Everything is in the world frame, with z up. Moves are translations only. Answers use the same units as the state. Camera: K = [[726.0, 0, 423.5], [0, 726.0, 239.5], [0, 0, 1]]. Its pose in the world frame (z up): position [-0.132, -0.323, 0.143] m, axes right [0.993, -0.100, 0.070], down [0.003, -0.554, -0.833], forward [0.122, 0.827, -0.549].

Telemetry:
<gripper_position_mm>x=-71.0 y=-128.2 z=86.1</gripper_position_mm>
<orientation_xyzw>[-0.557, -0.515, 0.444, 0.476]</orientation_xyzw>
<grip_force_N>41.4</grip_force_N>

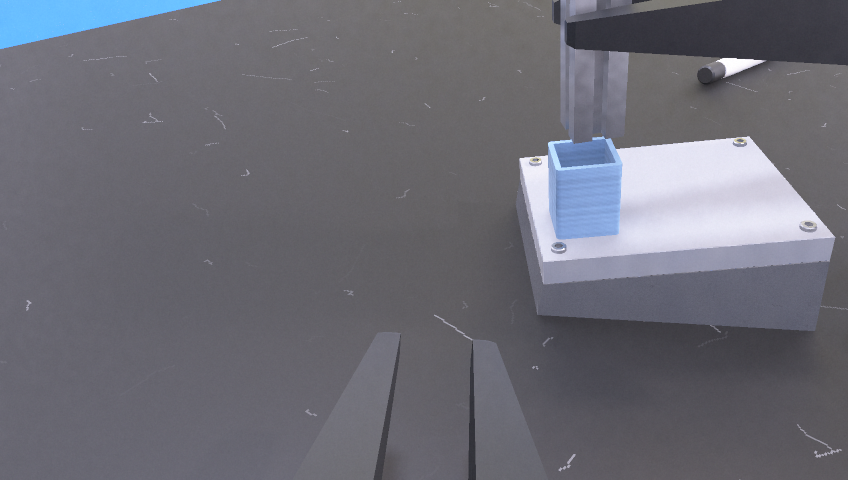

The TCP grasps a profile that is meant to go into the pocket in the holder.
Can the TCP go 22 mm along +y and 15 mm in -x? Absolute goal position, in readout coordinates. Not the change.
x=-86.0 y=-106.2 z=86.1

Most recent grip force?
41.4 N

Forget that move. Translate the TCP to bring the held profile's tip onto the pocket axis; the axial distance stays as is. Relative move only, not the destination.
x=-2.8 y=-2.2 z=-0.5
